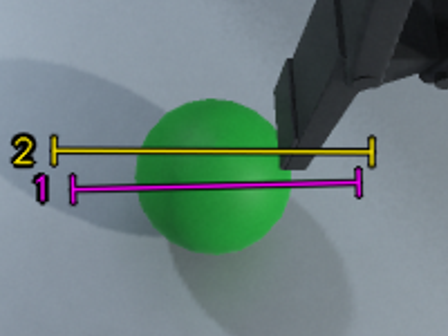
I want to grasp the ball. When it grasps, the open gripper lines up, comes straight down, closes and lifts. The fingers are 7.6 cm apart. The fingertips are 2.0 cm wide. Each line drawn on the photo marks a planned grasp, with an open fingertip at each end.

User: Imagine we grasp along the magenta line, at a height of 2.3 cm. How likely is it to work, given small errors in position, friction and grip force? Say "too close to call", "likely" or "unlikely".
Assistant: likely
